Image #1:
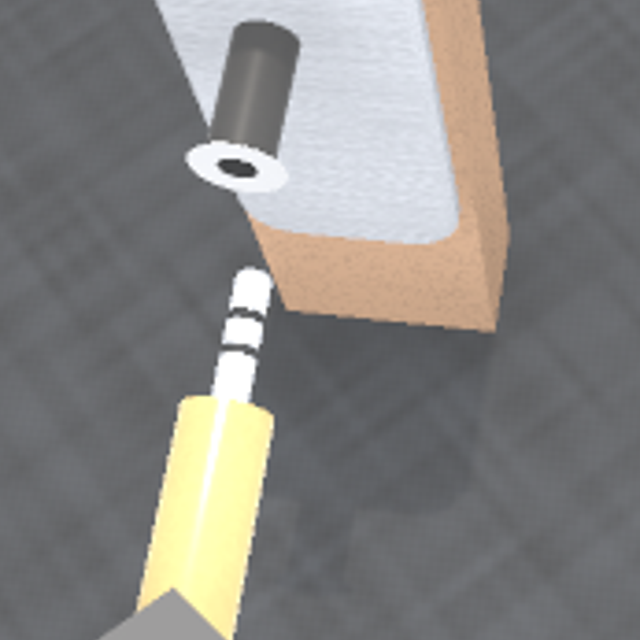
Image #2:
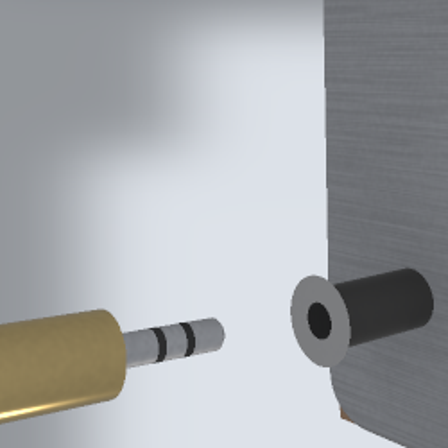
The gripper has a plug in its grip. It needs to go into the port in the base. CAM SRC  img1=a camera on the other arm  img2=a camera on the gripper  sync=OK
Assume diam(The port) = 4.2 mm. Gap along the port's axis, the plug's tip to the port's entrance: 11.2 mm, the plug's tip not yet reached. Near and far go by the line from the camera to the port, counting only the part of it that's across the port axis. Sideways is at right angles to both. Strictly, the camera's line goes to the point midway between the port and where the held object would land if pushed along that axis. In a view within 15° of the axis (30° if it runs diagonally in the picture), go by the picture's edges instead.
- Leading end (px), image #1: (255, 273)
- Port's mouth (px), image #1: (237, 168)
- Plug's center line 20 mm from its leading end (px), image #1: (214, 474)
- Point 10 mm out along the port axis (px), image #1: (216, 259)
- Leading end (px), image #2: (218, 333)
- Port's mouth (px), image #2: (319, 321)
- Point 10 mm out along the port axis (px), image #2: (249, 338)
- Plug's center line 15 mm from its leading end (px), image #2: (95, 355)
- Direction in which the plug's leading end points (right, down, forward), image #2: [0.78, 0.05, 0.62]
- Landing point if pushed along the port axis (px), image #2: (296, 314)
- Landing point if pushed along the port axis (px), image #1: (277, 171)
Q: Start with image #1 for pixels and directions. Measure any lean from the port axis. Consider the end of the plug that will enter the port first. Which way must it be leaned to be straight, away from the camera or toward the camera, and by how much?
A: Away from the camera, 3°
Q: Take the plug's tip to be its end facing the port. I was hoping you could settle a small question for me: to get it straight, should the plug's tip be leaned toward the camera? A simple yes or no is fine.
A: No
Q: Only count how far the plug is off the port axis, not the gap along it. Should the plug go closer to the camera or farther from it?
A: Farther
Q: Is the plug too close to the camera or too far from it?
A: Too close
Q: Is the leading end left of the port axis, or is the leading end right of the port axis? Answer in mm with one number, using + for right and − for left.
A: +4
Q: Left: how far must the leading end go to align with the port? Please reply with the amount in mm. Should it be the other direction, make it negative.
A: +4
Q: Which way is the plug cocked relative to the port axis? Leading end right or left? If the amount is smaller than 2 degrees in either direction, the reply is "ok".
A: ok
